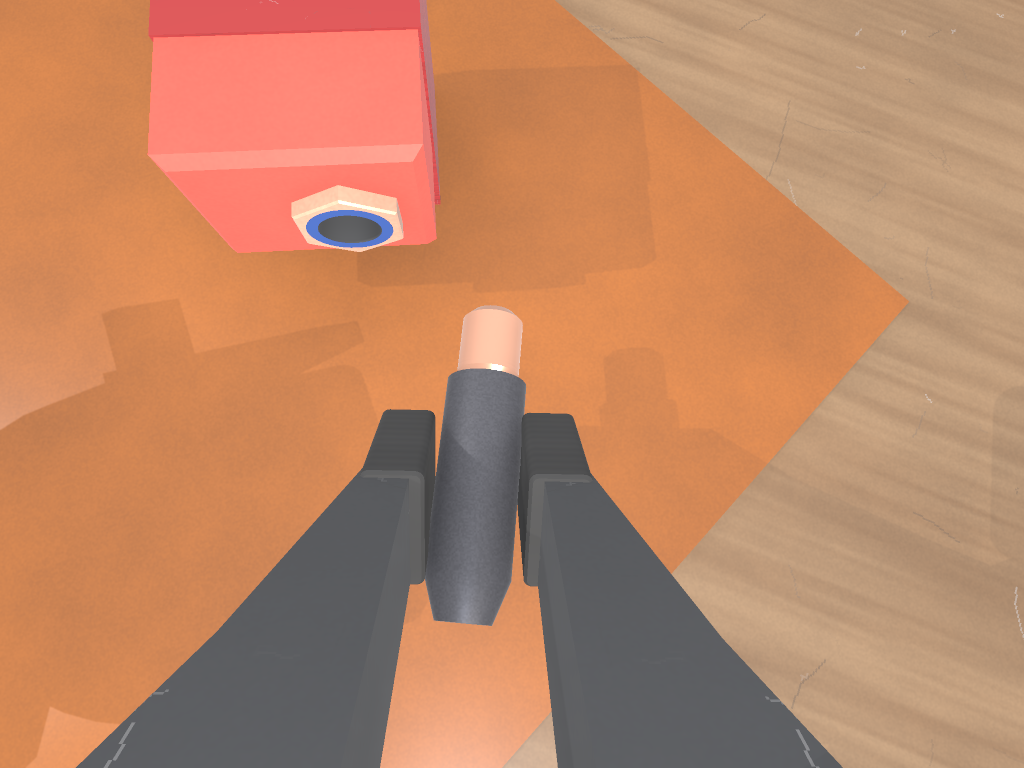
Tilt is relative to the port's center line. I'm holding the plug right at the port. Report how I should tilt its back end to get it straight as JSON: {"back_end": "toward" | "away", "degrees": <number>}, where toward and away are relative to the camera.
{"back_end": "away", "degrees": 9}

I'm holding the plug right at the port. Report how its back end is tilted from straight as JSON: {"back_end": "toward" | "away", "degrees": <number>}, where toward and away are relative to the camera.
{"back_end": "toward", "degrees": 9}

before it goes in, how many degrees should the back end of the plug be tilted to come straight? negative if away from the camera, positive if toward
-9°

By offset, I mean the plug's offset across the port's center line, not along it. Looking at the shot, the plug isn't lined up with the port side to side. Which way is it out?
Right

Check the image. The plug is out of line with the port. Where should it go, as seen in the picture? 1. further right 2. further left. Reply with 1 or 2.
2

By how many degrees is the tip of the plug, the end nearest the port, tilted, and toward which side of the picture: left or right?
10° to the right
